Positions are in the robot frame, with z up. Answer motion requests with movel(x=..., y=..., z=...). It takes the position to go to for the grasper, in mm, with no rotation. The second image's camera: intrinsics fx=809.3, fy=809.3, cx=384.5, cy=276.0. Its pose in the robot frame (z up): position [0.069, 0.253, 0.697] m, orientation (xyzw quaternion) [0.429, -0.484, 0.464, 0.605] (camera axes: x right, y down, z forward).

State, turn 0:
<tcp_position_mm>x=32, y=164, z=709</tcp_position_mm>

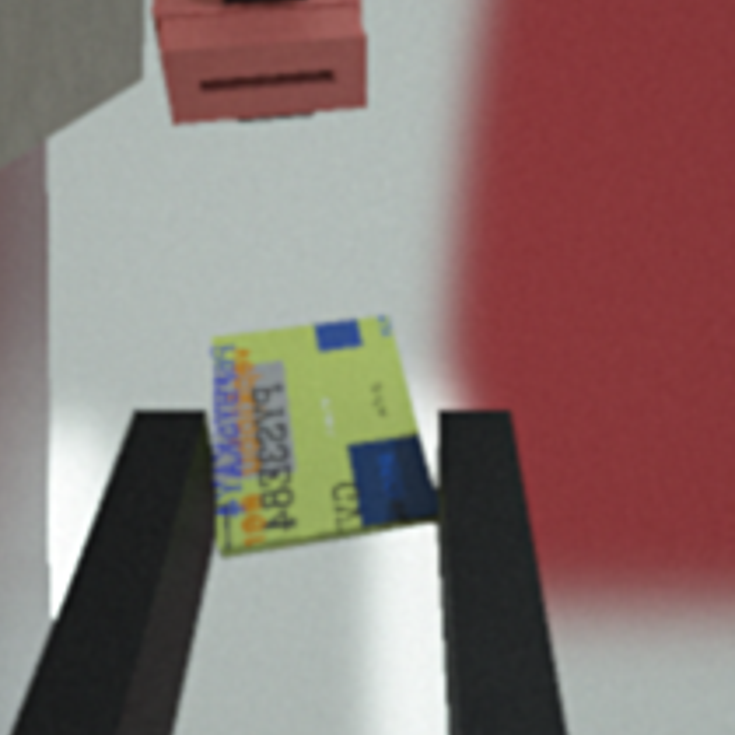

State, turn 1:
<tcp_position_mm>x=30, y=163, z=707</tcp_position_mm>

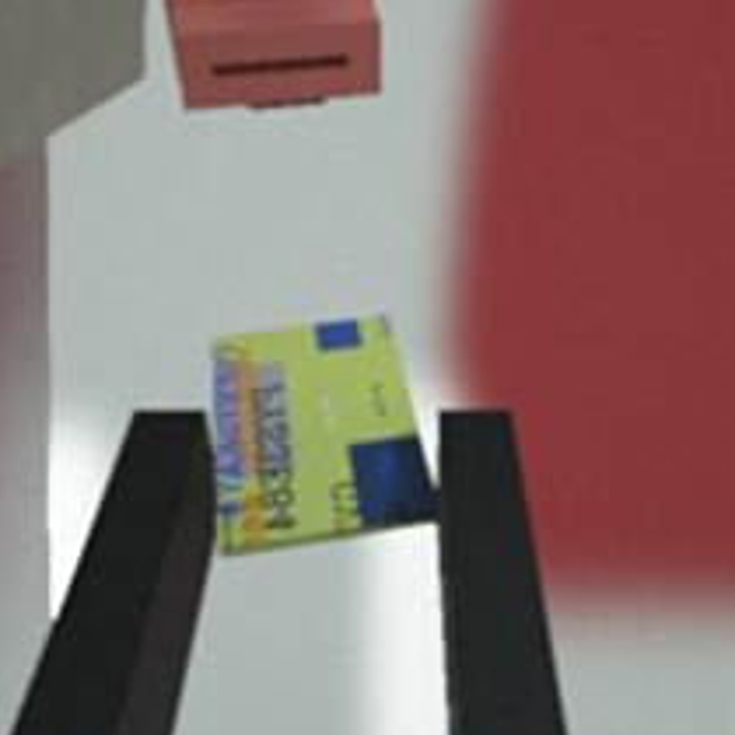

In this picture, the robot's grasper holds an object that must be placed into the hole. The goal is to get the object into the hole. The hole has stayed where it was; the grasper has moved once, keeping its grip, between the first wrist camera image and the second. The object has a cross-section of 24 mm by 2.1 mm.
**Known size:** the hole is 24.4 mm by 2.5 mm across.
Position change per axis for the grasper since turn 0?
x=-2, y=-1, z=-2
